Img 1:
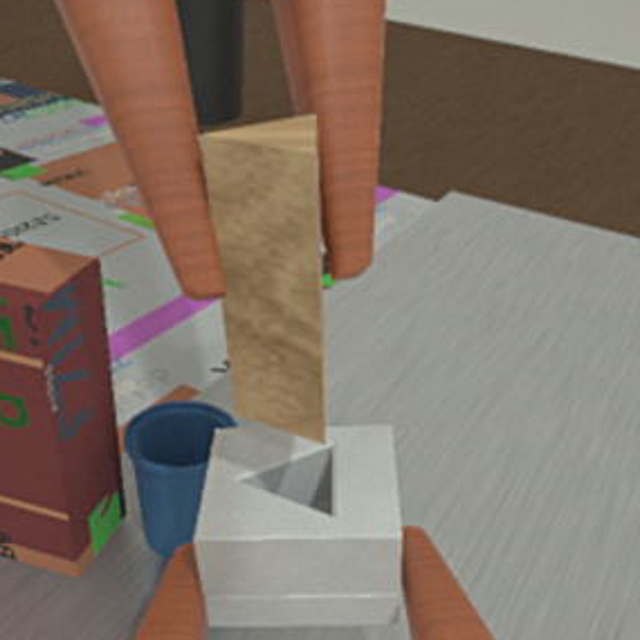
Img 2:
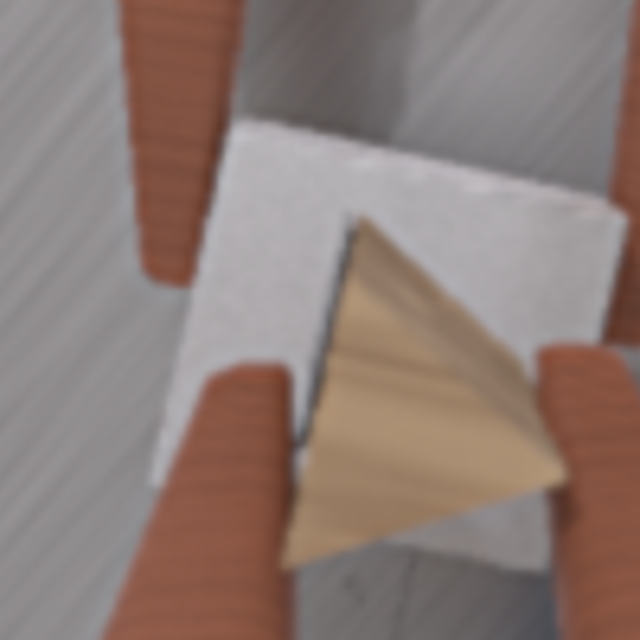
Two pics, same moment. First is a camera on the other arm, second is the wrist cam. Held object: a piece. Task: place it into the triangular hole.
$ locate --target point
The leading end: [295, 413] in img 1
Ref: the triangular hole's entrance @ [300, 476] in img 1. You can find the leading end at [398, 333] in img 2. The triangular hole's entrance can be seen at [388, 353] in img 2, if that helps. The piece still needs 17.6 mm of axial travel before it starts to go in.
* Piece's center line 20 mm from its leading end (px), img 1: [288, 308]
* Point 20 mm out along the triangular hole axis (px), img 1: [295, 387]
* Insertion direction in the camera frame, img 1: [0.02, 0.80, 0.60]
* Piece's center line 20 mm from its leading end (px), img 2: [399, 373]
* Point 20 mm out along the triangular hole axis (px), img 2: [387, 391]
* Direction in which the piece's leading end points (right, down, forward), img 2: [-0.05, -0.02, 1.00]
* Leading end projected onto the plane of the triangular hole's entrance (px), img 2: [398, 305]
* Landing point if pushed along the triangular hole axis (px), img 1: [300, 491]
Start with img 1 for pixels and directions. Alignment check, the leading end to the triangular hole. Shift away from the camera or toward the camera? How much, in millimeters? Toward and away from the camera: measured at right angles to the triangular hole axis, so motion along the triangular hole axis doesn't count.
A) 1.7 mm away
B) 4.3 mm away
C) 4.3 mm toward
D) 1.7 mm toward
B
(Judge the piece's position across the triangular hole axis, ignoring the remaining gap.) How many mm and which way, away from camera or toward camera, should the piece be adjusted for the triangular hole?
4.3 mm away from the camera.
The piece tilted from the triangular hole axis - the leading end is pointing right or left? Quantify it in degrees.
0 degrees
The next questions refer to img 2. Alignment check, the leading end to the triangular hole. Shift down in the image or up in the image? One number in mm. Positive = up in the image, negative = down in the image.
-4.2
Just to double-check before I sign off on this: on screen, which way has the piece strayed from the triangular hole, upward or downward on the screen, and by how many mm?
Upward, 4.2 mm
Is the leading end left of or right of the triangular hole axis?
Right
